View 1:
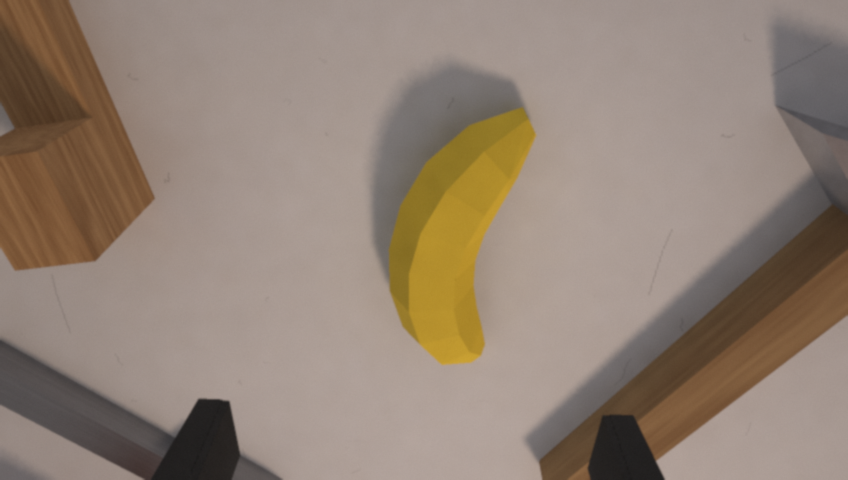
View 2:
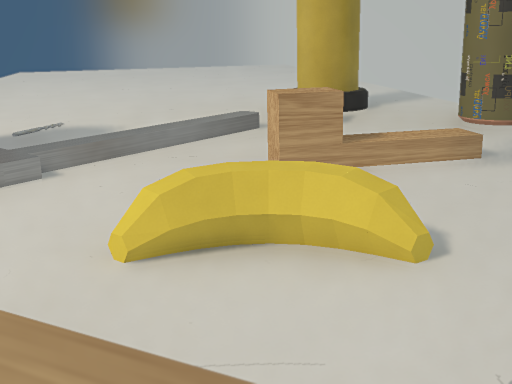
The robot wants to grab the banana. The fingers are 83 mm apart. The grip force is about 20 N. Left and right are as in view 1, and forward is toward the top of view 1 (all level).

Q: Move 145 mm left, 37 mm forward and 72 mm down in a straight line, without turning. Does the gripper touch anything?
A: No
